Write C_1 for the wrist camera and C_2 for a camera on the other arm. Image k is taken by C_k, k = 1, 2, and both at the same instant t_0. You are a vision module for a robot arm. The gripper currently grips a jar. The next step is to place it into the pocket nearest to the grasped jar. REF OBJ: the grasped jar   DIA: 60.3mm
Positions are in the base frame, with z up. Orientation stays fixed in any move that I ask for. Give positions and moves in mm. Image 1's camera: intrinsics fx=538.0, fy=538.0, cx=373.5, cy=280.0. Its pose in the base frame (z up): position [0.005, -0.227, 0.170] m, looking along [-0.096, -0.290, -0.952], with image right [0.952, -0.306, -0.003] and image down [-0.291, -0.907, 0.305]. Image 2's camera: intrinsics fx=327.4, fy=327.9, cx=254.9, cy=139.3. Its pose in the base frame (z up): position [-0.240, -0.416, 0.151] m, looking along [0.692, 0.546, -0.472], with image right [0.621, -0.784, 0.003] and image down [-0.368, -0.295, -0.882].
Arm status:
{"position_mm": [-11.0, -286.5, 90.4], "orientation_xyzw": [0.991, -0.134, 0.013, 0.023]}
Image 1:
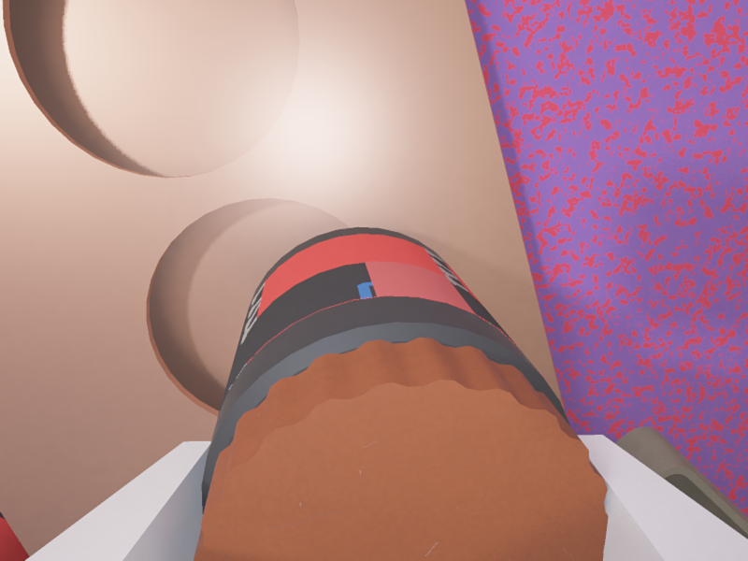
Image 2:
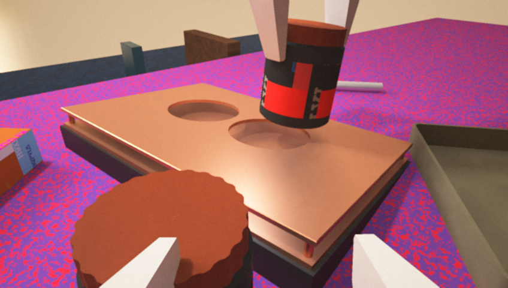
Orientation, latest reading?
[0.991, -0.134, 0.013, 0.023]
